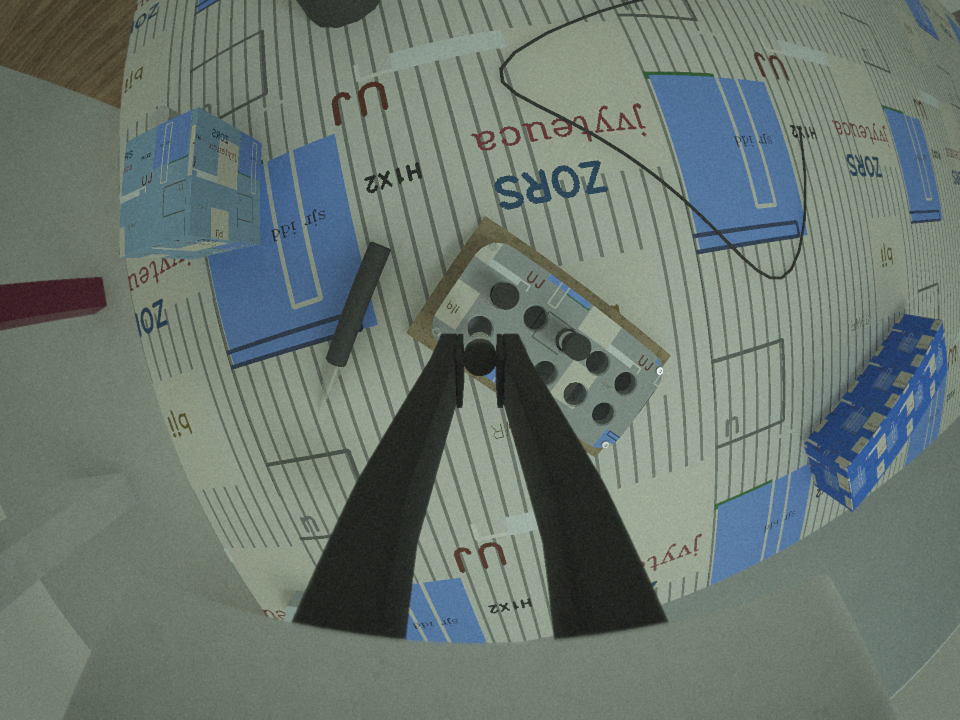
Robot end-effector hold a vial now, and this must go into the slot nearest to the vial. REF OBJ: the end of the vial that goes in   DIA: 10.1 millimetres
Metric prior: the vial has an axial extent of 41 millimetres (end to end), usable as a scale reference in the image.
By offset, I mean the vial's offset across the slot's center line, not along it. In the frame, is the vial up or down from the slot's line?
It's down from the line in the frame.
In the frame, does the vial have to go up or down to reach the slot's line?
It has to go up in the frame.
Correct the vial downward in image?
No
